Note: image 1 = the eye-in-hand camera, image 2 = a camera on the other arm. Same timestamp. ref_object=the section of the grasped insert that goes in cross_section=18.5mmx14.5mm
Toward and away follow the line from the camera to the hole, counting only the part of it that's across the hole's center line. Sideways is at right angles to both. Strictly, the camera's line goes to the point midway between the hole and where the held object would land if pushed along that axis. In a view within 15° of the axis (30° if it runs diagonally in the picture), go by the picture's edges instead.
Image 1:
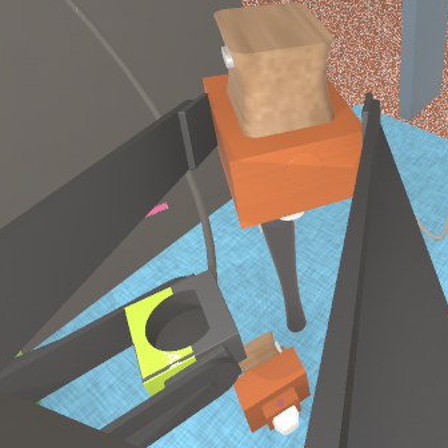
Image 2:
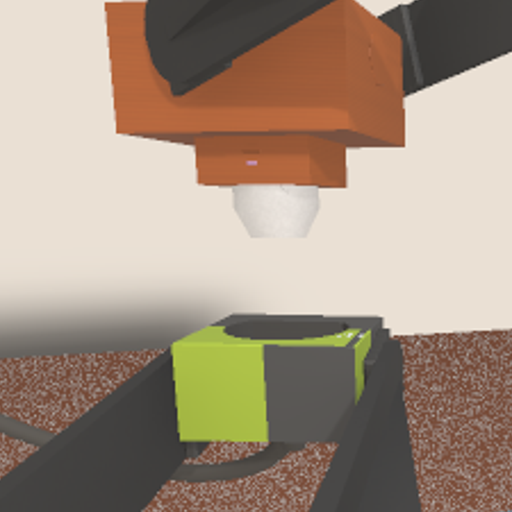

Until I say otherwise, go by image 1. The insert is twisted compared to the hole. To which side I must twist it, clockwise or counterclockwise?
Counterclockwise

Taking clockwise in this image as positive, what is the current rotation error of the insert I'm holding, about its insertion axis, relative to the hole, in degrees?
+8°

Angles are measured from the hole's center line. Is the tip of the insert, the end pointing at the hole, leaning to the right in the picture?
No

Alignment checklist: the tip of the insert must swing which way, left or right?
right

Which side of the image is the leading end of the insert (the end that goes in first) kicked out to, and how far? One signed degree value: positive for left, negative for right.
2°

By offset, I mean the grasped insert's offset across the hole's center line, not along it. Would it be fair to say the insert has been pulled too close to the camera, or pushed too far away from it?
pushed

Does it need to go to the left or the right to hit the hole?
left

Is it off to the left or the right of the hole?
right
